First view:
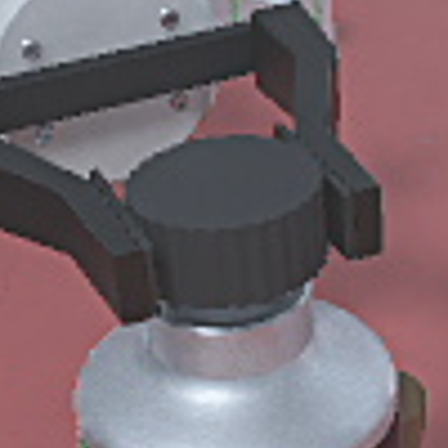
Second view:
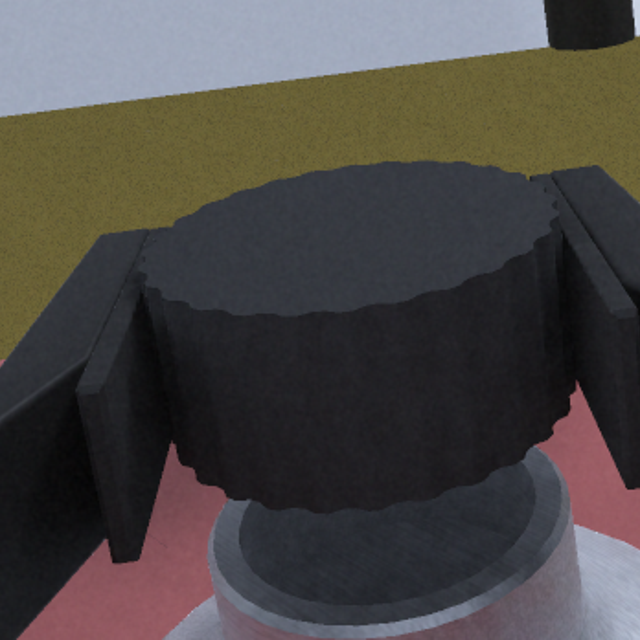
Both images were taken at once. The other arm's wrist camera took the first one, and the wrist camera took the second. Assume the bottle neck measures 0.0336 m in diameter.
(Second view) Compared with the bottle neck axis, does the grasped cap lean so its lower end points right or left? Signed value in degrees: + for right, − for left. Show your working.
Lower end at (373, 391)
10 mm back along its center line: (358, 294)
If it were straight, that would be at (356, 293)
The difference has a component of 1.9 px right
At about 10.77 px/mm, that's 1.9 / 10.77 = 0.2 mm
Its tail end leans asin(0.2 / 10) = 1° that way, so its lower end points left
Answer: -1

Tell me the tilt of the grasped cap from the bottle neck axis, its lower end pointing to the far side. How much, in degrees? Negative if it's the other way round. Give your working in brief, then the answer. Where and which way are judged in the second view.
Lower end at (373, 391)
10 mm back along its center line: (358, 294)
If it were straight, that would be at (356, 293)
The difference has a component of 0.8 px to the near side
At about 4.07 px/mm, that's 0.8 / 4.07 = 0.2 mm
Its tail end leans asin(0.2 / 10) = 1° that way, so its lower end points to the far side
Answer: +1

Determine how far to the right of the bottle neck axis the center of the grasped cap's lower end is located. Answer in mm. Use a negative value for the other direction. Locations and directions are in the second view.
+0.5

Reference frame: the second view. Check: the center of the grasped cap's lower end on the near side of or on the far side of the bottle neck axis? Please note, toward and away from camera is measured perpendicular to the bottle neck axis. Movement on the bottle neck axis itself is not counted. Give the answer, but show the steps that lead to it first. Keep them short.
The second view: lower end at (373, 391), bottle neck at (386, 505)
The first view: lower end at (230, 255), bottle neck at (226, 283)
Let g be the gap along the axis, d the offset away from the second view's camera, and s the offset to the right in the second view
s ≈ 0.5 mm
In the second view it looks 10.2 mm out along the axis: 0.85 g + 0.53 d = 10.2
In the first view it looks 5.2 mm out along the axis: 0.84 g - 0.5 d - 0.19 s = 5.2
Solving: g = 9.1 mm, d = 4.7 mm
Answer: far side

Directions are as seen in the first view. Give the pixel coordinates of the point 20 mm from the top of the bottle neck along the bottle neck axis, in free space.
(220, 195)

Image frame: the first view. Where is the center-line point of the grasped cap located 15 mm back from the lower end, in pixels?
(223, 188)

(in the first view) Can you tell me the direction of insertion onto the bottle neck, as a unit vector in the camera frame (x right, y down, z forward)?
[0.07, 0.89, 0.45]

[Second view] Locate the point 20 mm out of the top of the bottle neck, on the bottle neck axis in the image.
(352, 304)

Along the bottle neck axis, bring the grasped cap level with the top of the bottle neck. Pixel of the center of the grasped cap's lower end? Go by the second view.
(387, 476)

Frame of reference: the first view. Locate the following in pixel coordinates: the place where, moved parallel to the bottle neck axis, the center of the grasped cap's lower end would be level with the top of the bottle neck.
(233, 295)
